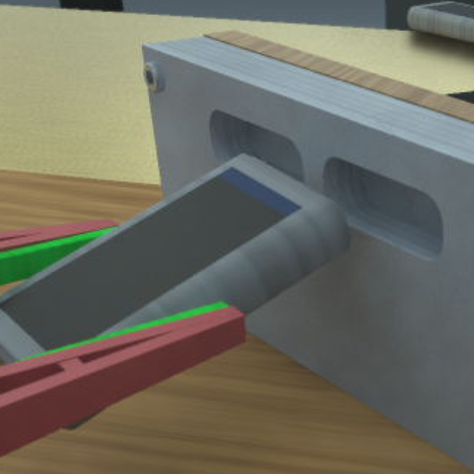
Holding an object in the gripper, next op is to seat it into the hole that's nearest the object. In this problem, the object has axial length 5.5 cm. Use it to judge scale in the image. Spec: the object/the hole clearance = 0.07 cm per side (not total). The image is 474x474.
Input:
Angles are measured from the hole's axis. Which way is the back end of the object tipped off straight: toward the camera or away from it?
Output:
The back end is tipped away from the camera.
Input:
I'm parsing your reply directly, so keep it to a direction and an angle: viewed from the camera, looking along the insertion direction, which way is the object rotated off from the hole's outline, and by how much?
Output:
clockwise 4°
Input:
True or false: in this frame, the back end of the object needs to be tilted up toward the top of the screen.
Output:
True
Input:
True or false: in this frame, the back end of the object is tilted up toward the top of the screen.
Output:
False
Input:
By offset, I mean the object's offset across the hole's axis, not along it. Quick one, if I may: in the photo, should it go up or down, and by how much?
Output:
Down, 5 mm
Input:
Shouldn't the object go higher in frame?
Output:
No
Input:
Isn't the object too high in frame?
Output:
Yes
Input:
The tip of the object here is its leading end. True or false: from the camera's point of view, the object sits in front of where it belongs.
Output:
False
